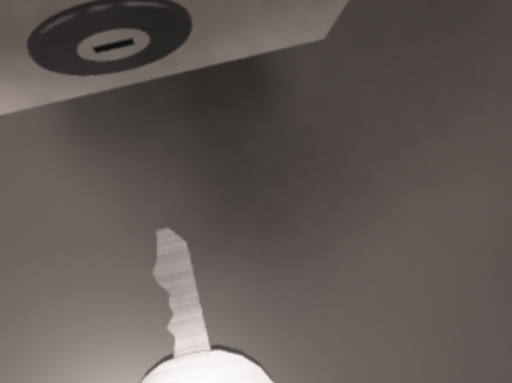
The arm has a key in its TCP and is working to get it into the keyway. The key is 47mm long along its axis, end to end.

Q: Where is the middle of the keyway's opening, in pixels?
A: (113, 45)
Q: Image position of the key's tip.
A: (163, 228)
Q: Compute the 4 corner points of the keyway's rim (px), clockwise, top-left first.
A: (91, 47), (132, 37), (135, 44), (95, 53)
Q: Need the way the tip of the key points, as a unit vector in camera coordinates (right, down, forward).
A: [-0.22, -0.98, -0.01]
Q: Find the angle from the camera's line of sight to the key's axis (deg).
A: 89.9°
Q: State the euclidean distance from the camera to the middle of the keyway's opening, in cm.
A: 9.0 cm
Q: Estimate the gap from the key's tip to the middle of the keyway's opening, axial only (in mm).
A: 32.9 mm
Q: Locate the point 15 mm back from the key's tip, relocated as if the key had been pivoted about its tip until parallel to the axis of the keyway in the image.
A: (183, 315)
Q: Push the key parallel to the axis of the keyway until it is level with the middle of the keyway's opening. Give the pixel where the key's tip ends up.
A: (117, 37)
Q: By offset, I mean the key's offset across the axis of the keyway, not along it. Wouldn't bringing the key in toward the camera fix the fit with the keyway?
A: No
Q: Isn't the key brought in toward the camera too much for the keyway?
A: Yes
